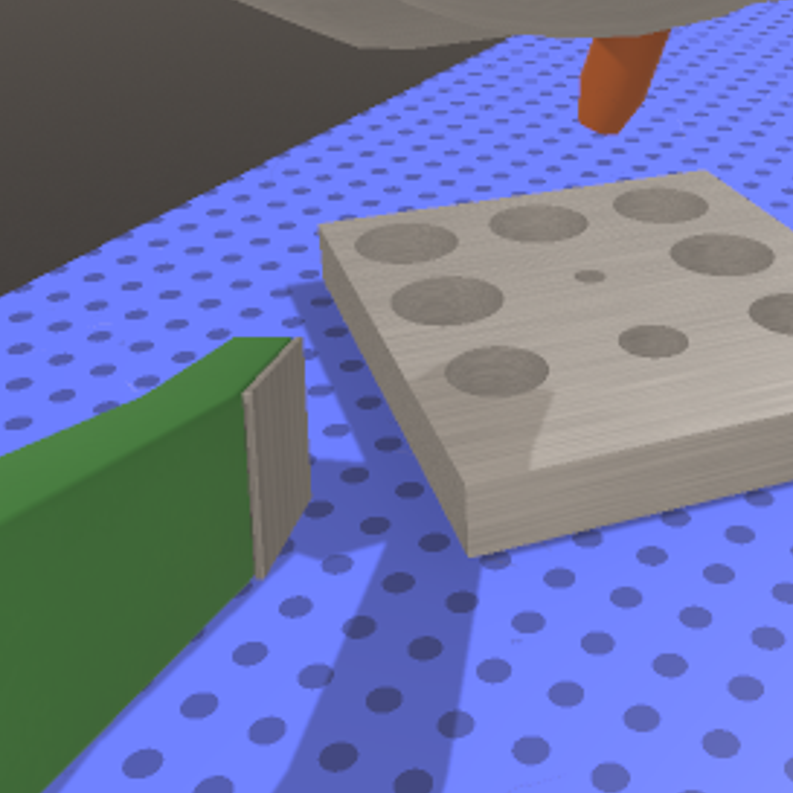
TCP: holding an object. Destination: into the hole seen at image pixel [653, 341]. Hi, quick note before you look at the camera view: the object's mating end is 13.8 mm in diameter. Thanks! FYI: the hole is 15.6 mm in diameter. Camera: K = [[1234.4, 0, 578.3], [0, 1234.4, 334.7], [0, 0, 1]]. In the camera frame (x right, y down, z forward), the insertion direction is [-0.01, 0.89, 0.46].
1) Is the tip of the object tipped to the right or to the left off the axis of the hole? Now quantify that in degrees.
19° left
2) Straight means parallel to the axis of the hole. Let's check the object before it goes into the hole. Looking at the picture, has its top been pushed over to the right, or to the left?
Right
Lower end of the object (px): (598, 125)
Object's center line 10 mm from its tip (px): (615, 79)
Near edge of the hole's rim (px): (653, 358)
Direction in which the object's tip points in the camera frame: [-0.32, 0.82, 0.48]
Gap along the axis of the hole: 49 mm
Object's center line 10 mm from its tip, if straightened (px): (599, 76)
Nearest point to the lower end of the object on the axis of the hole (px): (661, 127)
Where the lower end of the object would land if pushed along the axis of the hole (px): (595, 338)
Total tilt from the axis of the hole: 19°
